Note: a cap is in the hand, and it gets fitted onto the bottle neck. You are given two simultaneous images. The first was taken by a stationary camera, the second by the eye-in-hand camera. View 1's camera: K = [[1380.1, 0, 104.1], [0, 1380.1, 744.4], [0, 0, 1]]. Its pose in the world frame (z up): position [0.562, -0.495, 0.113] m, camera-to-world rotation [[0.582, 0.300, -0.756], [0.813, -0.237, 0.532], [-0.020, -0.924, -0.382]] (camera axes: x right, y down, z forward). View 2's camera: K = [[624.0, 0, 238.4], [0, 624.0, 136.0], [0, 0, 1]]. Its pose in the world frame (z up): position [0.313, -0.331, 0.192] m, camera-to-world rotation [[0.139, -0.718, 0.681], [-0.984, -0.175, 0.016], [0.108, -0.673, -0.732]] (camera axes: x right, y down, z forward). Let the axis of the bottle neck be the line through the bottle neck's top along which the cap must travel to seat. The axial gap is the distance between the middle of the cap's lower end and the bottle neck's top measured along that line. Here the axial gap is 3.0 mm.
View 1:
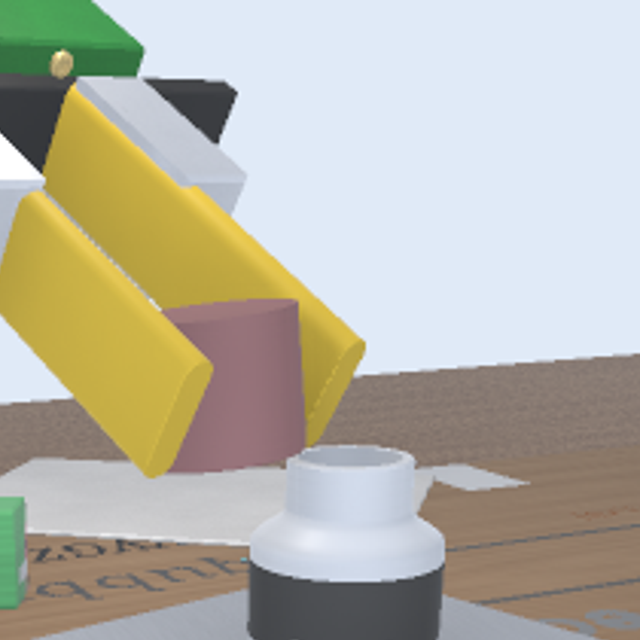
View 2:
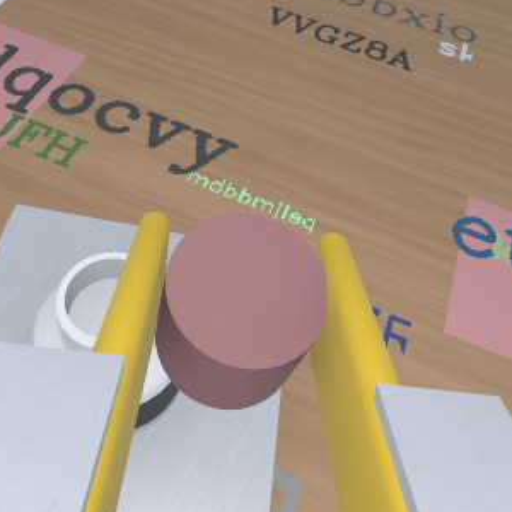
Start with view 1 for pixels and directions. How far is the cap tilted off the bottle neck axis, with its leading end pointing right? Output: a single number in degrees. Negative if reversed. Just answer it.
+5.6
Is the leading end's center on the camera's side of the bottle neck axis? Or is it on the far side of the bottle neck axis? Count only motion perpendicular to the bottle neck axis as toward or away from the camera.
Camera's side
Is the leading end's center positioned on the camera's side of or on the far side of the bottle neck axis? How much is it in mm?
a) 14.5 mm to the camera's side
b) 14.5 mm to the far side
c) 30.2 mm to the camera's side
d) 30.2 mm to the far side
a
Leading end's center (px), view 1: (221, 454)
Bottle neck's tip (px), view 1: (350, 456)
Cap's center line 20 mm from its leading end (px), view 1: (211, 339)
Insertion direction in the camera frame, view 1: [0.02, 0.92, 0.38]
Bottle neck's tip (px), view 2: (109, 296)
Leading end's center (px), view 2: (226, 334)
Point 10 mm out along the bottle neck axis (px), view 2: (107, 273)
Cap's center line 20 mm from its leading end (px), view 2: (244, 295)
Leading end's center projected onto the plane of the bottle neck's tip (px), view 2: (225, 341)
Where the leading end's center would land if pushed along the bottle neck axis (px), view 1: (221, 471)
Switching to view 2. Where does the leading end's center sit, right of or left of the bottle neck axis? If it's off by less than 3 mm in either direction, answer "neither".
Right
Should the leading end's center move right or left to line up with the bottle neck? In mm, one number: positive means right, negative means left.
-25.7
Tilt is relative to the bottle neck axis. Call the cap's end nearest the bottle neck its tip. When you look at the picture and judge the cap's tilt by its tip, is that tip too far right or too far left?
The tip is too far left.
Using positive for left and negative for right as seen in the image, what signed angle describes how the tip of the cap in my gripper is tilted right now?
4.0°
